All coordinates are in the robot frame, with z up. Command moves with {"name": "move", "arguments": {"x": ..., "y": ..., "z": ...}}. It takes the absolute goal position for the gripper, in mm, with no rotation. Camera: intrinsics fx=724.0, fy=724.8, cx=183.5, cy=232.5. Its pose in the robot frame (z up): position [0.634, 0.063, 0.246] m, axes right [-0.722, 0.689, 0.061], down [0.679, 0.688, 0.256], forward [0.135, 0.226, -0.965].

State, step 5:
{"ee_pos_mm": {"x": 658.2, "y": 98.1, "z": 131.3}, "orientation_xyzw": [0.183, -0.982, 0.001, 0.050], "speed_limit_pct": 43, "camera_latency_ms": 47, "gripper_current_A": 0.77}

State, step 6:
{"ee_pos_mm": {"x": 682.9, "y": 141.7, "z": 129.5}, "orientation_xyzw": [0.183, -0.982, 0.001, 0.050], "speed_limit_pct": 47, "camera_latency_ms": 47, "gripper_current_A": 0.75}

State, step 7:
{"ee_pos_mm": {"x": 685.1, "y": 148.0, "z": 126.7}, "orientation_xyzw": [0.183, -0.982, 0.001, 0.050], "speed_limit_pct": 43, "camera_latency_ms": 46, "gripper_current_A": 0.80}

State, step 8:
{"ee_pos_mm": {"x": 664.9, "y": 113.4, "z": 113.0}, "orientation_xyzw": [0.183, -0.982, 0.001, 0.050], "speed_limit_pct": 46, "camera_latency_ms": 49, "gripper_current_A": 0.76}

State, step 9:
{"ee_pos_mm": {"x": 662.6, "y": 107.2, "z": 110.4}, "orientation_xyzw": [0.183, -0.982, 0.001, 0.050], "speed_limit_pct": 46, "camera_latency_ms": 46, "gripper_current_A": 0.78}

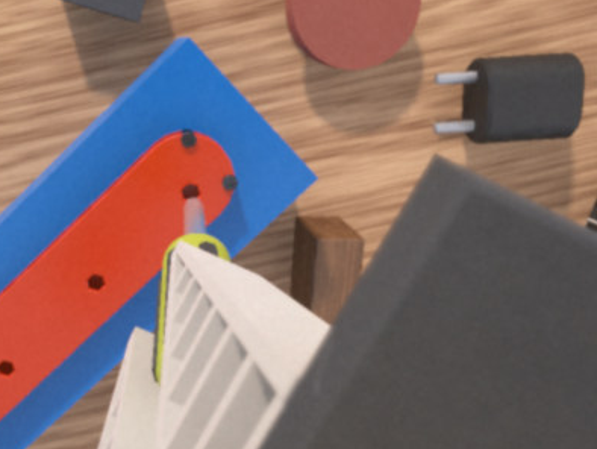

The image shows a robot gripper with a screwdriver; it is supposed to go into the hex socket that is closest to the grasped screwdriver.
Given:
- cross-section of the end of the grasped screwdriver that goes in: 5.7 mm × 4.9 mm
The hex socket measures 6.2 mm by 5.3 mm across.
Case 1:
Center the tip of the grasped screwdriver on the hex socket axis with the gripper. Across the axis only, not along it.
{"name": "move", "arguments": {"x": 662.0, "y": 107.2, "z": 110.4}}
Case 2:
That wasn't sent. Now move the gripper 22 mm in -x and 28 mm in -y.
{"name": "move", "arguments": {"x": 640.6, "y": 79.2, "z": 110.4}}
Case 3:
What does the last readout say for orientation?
[0.183, -0.982, 0.001, 0.050]
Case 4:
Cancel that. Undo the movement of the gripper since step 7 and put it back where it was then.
{"name": "move", "arguments": {"x": 685.1, "y": 148.0, "z": 126.7}}
